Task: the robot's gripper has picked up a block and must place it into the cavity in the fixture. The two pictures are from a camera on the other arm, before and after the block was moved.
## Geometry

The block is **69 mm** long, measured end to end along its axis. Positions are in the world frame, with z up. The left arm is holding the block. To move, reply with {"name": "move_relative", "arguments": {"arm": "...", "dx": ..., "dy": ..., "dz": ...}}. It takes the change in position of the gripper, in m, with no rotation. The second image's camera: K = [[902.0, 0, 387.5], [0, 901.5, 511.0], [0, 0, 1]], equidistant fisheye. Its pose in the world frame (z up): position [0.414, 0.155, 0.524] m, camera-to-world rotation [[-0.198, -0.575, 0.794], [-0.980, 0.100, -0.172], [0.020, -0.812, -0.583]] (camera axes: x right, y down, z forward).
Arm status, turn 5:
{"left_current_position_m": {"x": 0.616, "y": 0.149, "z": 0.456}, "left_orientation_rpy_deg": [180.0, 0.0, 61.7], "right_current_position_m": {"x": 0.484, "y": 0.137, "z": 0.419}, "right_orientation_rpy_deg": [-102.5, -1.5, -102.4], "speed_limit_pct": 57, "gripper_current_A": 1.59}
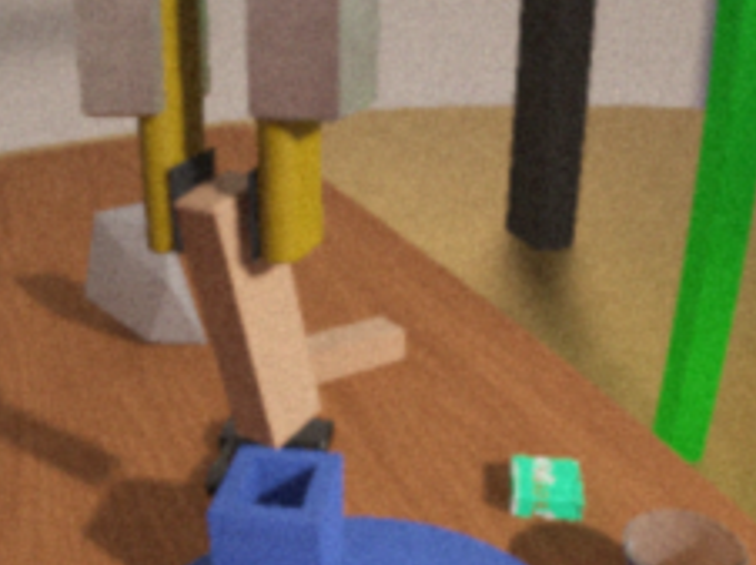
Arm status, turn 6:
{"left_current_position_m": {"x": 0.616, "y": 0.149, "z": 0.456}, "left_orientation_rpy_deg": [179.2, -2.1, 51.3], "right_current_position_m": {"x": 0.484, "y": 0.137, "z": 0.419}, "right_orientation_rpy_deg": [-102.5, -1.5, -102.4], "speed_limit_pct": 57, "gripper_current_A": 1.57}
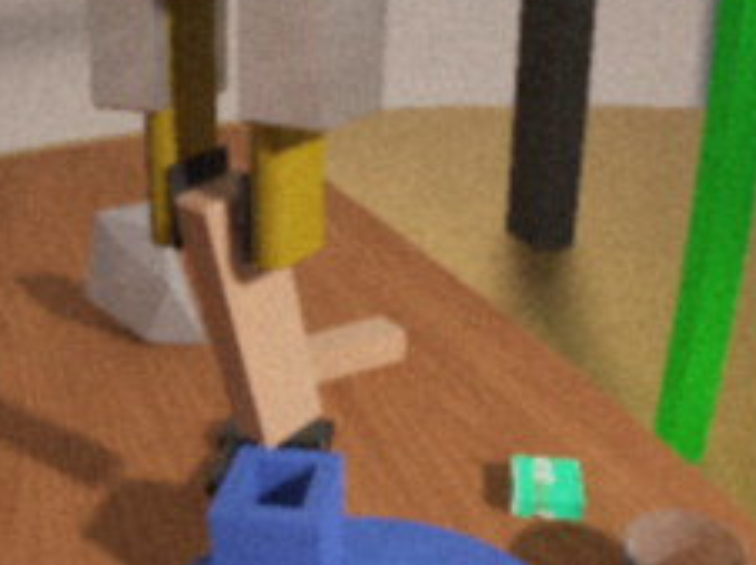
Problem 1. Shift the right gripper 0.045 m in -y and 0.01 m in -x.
{"name": "move_relative", "arguments": {"arm": "right", "dx": -0.010, "dy": -0.045, "dz": 0.000}}
